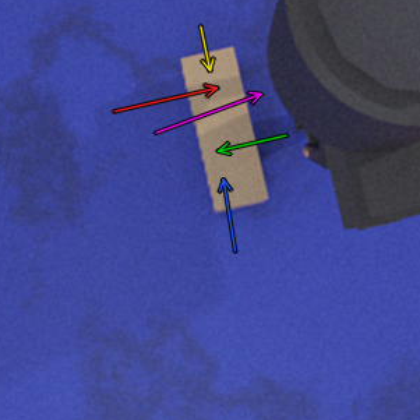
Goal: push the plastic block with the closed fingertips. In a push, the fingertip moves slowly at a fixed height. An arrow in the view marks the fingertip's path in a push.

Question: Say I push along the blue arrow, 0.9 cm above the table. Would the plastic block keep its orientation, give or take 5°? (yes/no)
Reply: yes
